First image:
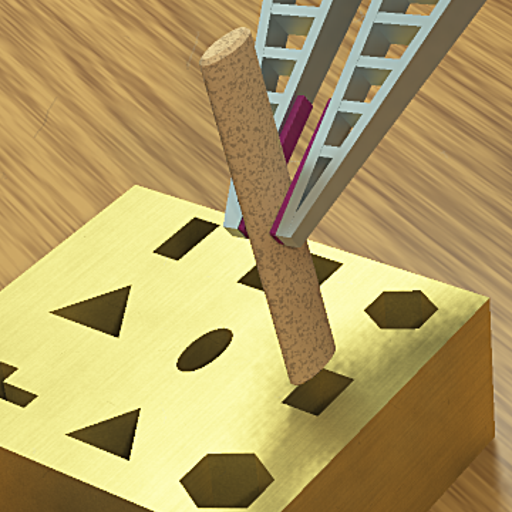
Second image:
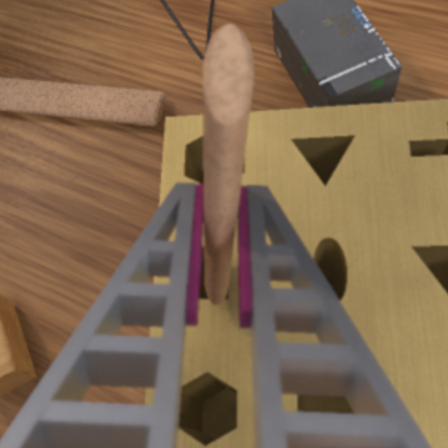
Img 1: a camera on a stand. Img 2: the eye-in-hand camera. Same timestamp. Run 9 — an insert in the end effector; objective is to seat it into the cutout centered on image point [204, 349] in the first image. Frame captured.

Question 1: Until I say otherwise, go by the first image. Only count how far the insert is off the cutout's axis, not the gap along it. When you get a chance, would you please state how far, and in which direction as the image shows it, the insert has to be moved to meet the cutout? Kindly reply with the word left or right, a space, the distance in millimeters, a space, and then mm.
left 29.0 mm

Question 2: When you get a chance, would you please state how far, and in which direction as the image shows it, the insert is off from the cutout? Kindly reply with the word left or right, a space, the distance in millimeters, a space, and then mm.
right 29.0 mm

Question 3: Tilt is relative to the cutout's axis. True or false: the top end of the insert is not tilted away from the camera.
False

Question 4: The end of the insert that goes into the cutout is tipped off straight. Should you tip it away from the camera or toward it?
away

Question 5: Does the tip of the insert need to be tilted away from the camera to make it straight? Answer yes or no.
yes

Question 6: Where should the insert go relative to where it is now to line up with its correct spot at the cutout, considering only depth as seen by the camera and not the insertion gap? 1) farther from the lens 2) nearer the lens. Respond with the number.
1

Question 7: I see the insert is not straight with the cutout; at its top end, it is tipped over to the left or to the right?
It is tipped to the left.
